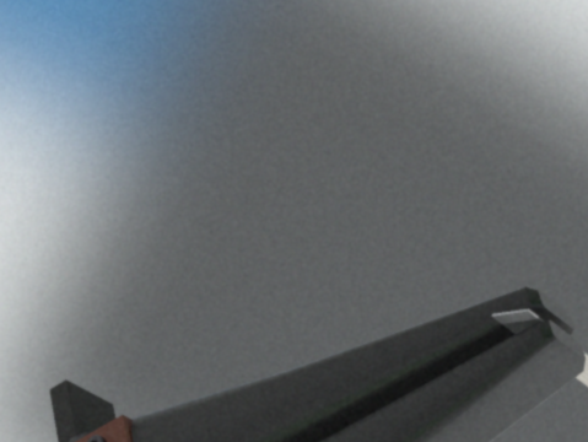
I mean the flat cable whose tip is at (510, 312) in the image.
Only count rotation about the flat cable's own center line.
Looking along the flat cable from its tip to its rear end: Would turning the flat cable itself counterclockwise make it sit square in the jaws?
yes
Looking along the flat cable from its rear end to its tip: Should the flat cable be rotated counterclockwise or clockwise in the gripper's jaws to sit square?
clockwise
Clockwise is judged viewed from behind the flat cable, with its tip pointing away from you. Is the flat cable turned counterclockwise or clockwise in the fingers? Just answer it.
counterclockwise
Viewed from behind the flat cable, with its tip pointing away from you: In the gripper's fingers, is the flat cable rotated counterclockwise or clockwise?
counterclockwise
